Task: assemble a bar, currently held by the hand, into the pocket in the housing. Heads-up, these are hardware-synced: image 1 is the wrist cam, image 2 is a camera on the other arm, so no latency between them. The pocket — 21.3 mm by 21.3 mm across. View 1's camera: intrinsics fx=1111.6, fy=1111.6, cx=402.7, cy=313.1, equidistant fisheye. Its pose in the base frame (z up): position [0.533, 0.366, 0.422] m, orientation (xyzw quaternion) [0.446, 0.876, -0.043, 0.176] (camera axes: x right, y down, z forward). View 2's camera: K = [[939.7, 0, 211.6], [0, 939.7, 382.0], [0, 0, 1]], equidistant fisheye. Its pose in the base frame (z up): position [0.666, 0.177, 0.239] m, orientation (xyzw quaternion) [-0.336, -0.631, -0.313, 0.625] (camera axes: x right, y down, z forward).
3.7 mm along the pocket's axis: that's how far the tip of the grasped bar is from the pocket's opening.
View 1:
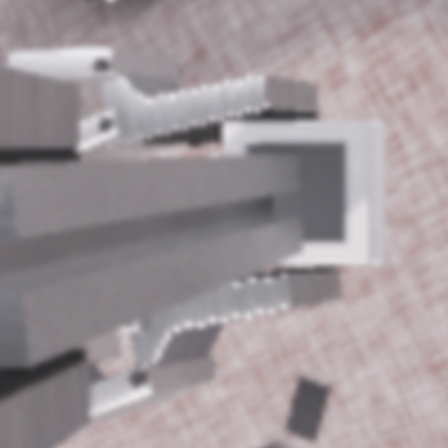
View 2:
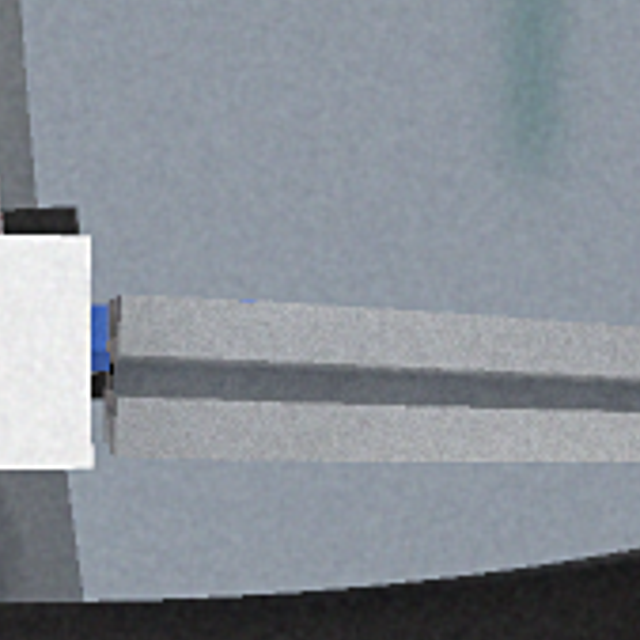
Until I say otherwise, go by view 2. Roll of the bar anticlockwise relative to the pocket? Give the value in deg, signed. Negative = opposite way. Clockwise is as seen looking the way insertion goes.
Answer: 3

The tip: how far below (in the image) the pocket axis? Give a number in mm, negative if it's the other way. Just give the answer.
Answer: 2

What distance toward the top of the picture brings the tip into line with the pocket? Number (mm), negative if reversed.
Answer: 2

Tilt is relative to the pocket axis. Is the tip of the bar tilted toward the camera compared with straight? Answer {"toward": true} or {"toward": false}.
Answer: {"toward": false}

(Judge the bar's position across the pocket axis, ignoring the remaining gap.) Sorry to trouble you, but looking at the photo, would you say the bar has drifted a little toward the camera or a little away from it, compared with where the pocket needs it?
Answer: toward

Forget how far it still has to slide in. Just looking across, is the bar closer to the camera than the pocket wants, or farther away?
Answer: closer

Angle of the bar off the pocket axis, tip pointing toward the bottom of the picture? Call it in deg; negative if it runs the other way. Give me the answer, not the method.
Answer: -2

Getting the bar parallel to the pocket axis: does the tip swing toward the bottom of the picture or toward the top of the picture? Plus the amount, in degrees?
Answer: 2 degrees down
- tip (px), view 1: (252, 206)
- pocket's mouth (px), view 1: (295, 193)
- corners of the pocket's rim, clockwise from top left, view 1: (243, 142), (346, 140), (347, 244), (244, 245)
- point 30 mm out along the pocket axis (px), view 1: (268, 192)
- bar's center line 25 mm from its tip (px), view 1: (215, 213)
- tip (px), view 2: (111, 372)
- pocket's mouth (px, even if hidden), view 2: (76, 355)
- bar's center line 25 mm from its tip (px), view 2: (293, 379)
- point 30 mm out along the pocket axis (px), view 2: (277, 355)
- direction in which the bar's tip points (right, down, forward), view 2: [-0.98, -0.04, -0.19]
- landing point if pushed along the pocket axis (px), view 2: (83, 373)
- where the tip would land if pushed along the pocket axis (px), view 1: (256, 206)

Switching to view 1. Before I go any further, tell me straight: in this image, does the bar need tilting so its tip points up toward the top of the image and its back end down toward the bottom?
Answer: No

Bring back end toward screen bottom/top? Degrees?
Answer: Toward screen top, 3°
